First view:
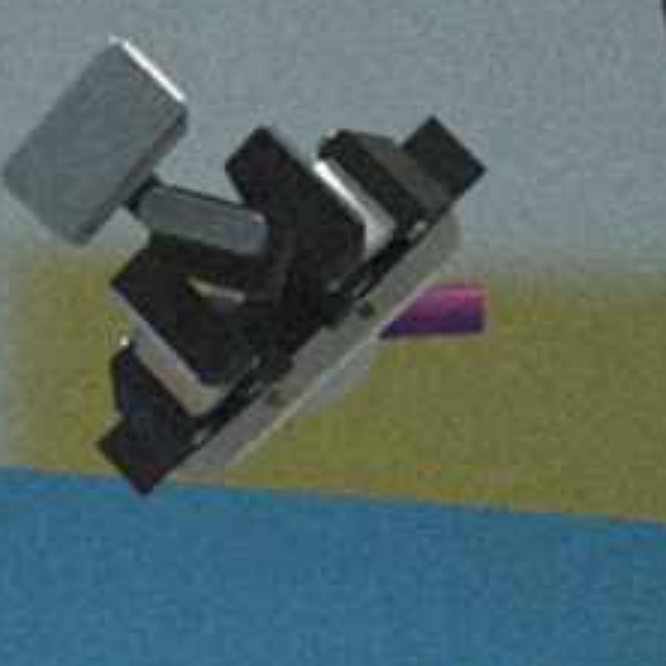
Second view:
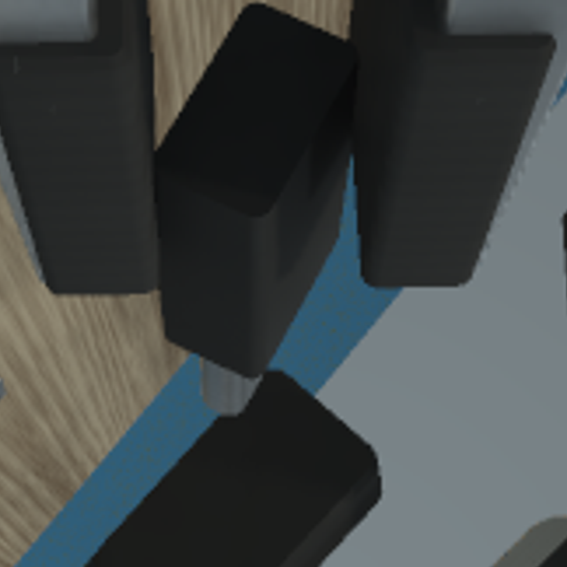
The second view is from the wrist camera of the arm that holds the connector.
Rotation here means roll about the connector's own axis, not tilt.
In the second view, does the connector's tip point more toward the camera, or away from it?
away

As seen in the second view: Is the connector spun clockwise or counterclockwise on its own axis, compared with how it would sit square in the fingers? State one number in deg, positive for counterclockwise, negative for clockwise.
-29.3
